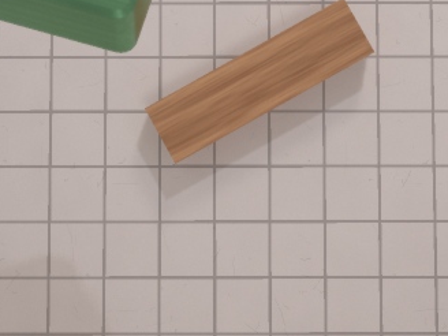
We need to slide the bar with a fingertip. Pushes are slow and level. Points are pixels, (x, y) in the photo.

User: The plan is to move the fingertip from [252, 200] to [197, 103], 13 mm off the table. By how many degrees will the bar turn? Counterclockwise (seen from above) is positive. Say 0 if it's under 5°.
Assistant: -30
